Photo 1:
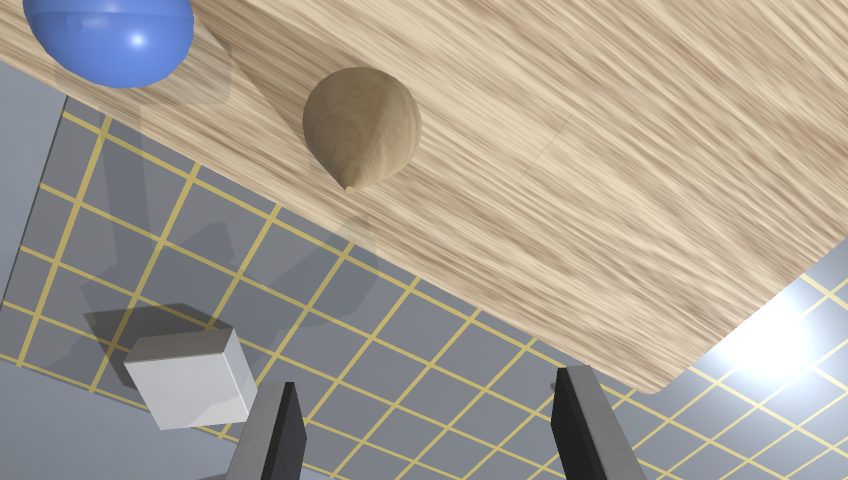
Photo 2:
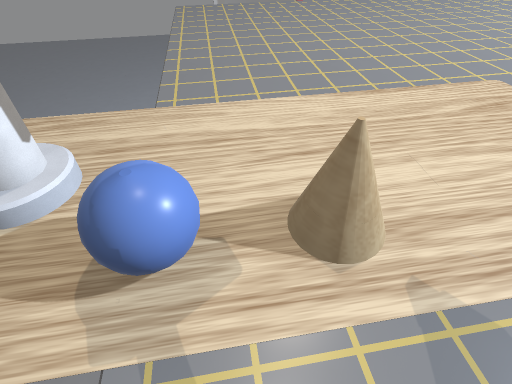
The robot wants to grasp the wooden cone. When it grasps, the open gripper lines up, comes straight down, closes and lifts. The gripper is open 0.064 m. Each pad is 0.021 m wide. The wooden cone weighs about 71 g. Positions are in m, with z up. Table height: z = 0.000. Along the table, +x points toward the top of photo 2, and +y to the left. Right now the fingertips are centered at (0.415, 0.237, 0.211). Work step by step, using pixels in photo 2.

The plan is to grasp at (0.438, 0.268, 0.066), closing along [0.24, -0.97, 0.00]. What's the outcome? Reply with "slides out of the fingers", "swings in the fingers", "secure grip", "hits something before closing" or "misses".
Open fingertips: (282, 119) and (367, 107)
Their height above the table: 0.066 m
Way in: clear.
Between the pads: nothing. They close 0.024 m to the side of it.
Answer: misses
